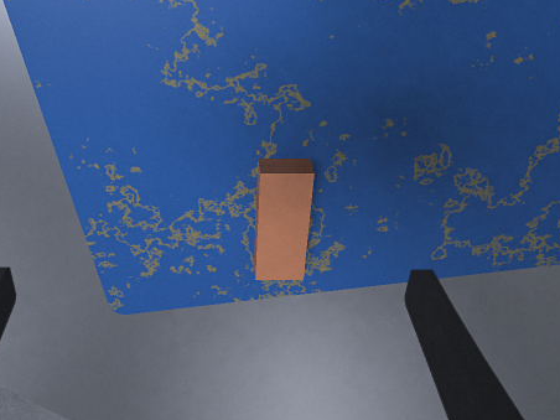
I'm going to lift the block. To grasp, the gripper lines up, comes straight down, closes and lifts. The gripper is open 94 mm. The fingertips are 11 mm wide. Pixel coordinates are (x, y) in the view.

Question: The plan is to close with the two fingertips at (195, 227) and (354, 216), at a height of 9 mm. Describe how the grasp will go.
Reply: It's held firmly, and lifts cleanly.
